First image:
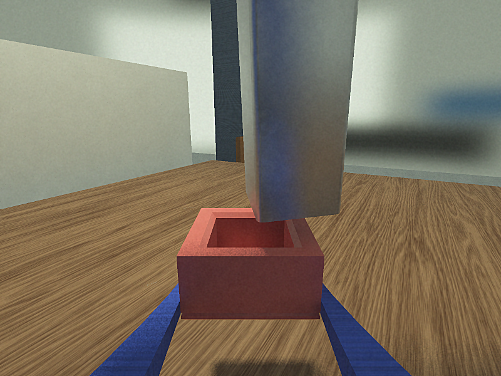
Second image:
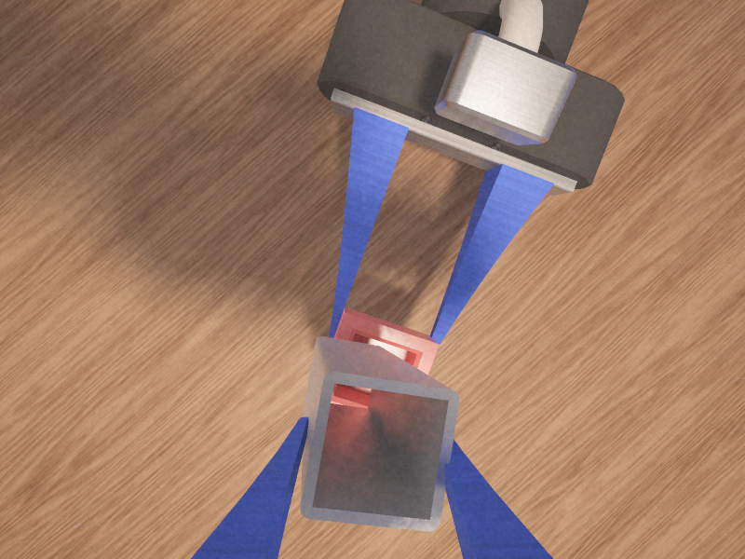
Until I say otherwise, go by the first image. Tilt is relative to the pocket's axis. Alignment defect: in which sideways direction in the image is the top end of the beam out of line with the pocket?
Left
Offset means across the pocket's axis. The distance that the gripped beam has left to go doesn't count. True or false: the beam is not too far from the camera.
False
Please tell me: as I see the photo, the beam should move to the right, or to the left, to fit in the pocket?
To the left
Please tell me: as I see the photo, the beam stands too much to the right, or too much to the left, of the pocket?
Too much to the right
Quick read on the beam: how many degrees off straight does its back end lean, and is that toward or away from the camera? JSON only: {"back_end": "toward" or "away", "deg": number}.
{"back_end": "toward", "deg": 7}
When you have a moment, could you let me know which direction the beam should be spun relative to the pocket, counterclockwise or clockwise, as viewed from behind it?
Clockwise
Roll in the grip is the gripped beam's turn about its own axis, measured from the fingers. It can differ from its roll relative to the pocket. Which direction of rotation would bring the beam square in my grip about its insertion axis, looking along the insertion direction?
Counterclockwise
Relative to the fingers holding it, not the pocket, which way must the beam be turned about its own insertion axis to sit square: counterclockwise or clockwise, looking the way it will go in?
Counterclockwise
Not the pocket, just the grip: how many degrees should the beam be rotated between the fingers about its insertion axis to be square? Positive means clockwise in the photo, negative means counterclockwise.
-11°
